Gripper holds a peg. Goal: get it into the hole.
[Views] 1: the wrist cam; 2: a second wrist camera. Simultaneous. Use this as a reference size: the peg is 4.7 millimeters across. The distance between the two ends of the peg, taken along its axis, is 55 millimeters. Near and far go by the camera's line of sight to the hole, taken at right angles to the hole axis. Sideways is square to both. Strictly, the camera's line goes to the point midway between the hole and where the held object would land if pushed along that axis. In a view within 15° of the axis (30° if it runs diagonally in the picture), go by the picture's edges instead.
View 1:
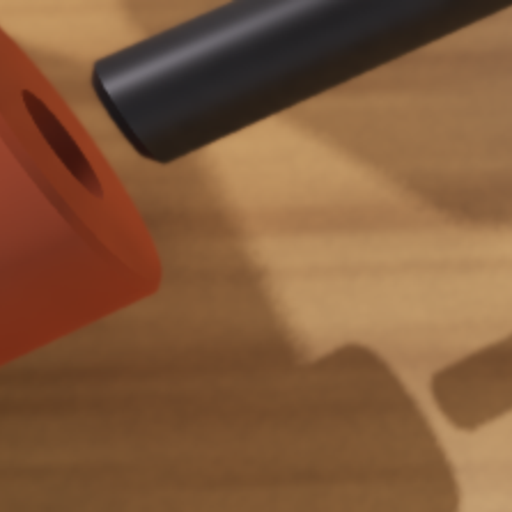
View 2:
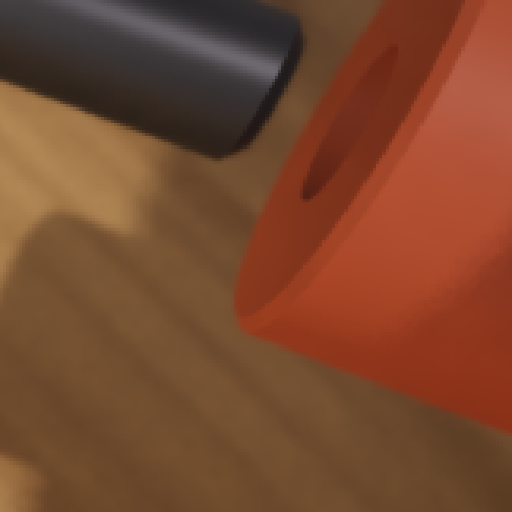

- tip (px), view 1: (119, 119)
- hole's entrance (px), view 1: (64, 145)
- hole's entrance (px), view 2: (347, 125)
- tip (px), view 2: (272, 95)
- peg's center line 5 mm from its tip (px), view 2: (127, 42)
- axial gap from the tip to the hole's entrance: 2.6 mm
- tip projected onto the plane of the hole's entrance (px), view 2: (349, 123)
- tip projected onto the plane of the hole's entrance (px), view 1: (63, 144)

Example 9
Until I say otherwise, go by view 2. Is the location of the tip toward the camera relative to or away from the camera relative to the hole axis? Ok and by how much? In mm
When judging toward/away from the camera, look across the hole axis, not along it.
toward, 0.1 mm

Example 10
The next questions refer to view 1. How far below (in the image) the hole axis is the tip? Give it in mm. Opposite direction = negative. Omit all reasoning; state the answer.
-0.1
